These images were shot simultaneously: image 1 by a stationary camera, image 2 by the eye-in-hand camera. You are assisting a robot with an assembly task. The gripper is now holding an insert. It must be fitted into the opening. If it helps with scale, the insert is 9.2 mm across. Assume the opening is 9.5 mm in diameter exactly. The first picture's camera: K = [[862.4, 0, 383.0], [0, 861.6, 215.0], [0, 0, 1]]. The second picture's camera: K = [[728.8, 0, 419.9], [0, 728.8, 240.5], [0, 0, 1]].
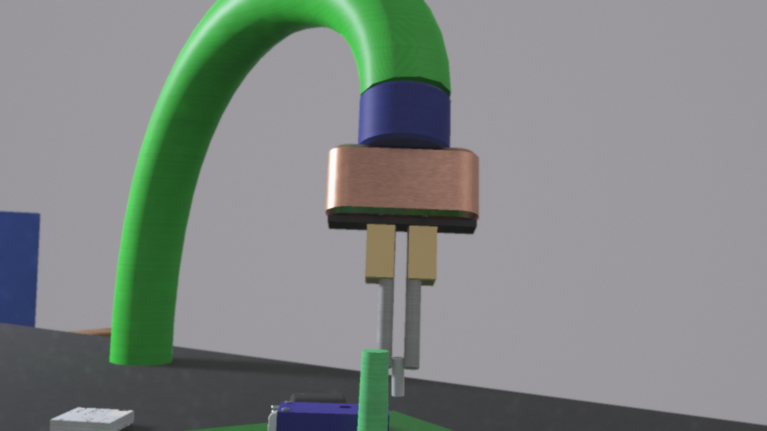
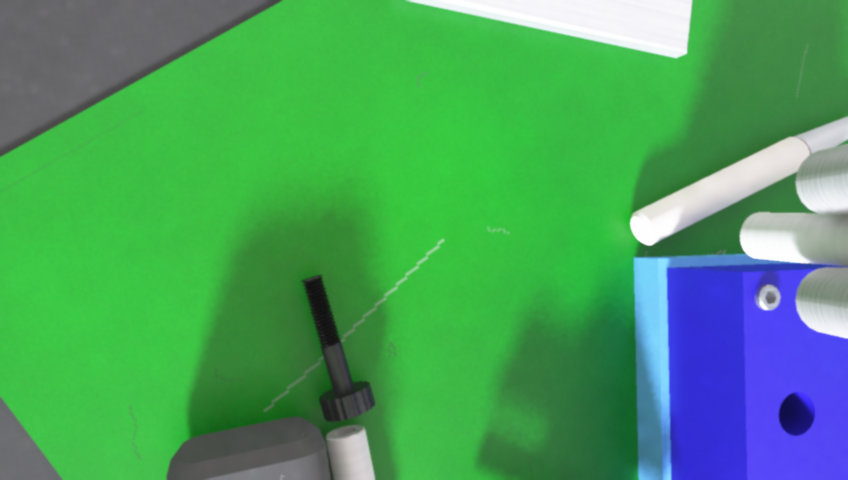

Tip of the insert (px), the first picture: (398,395)
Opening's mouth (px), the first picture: (345,407)
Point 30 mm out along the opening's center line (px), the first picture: (347,365)
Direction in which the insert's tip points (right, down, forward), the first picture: [0.01, 1.00, 0.01]
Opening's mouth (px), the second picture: (797,413)
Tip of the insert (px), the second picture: (759,235)
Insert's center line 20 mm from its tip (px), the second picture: (843,239)
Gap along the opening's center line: 7.1 mm
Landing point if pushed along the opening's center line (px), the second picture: (735,235)
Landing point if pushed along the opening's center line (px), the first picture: (397,404)
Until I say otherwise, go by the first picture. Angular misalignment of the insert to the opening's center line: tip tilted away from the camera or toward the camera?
Away
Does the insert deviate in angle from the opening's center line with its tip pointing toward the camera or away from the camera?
Away
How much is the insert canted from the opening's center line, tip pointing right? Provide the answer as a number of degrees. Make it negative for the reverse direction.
2.7
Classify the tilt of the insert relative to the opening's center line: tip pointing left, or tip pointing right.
Right
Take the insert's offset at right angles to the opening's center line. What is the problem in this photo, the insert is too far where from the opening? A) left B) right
B
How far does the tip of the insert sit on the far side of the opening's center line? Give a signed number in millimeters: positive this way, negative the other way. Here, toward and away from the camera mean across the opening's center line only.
15.7
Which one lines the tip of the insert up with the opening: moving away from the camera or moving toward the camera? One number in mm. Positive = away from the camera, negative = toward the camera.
-15.7
